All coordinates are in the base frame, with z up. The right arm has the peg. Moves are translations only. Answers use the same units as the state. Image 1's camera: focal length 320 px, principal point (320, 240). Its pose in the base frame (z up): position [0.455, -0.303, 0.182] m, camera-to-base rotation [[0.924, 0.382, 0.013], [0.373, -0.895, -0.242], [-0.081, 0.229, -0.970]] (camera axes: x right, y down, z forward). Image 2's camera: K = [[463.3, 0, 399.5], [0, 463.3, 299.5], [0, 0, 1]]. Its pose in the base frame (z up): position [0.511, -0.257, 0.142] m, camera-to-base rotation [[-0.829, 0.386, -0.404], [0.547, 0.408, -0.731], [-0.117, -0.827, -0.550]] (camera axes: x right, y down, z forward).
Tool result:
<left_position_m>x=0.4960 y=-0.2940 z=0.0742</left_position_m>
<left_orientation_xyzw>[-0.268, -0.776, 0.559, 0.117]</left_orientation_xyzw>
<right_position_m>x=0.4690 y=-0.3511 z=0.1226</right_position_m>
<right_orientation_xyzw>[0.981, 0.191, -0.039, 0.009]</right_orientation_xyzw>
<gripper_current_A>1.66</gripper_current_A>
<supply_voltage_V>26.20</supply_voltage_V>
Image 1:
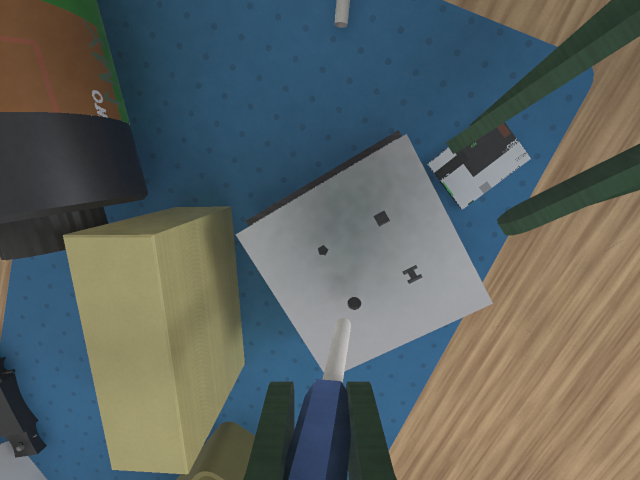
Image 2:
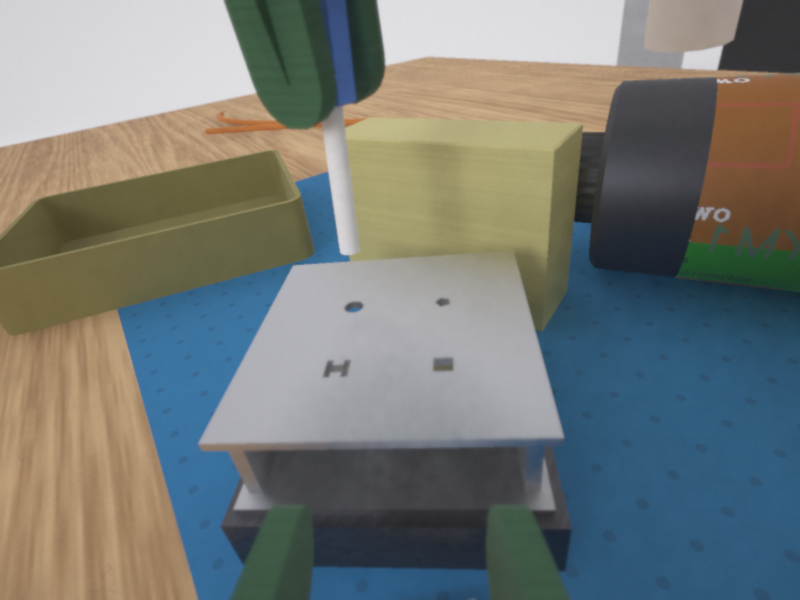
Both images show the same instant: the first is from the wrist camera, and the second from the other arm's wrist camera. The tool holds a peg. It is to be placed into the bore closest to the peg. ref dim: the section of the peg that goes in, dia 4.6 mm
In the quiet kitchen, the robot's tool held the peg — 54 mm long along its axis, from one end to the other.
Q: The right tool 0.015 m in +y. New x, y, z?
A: x=0.4690 y=-0.3361 z=0.1226
